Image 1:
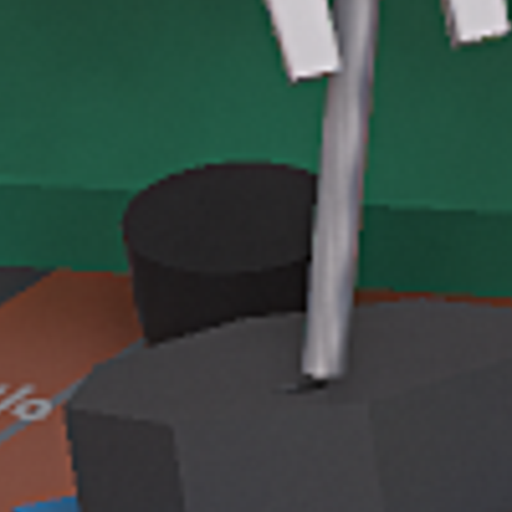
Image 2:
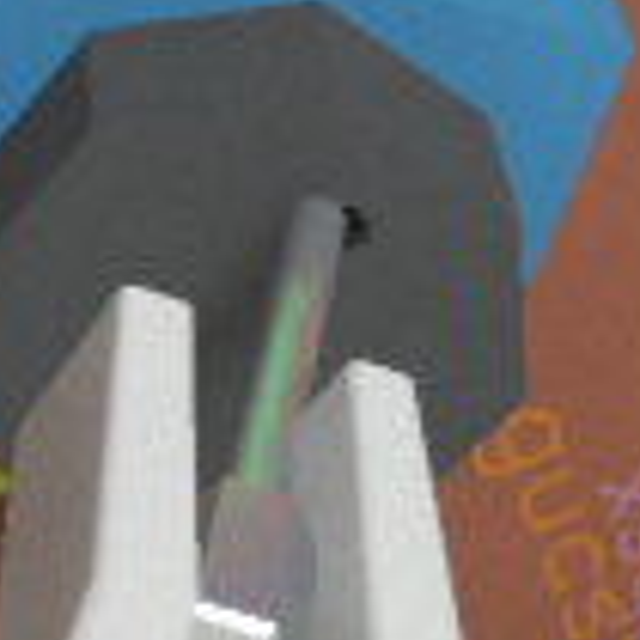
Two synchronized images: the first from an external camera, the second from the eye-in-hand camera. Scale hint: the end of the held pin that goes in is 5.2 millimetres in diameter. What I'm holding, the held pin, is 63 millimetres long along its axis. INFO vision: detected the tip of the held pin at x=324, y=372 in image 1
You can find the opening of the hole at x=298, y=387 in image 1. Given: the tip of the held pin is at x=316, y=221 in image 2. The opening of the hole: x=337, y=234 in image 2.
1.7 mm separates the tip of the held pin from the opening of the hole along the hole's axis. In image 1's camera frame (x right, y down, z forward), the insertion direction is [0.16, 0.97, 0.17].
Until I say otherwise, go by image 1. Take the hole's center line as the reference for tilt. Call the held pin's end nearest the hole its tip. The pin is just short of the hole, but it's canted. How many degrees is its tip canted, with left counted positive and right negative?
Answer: +14°

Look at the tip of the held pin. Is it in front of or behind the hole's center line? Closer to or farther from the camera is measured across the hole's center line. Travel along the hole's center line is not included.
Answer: In front
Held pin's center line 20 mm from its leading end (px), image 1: x=339, y=199
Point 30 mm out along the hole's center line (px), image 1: x=258, y=131
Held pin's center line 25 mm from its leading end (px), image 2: x=283, y=367
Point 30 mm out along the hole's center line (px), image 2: x=375, y=445
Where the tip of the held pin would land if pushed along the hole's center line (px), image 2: x=315, y=211
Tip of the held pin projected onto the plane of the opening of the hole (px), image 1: x=326, y=386

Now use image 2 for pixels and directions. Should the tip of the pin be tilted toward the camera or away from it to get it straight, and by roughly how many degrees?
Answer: Toward the camera, 8°

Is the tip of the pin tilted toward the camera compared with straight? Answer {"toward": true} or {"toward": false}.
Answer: {"toward": false}

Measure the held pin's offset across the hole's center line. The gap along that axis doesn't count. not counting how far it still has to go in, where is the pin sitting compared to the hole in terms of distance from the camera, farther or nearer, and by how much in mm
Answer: nearer, 3.0 mm
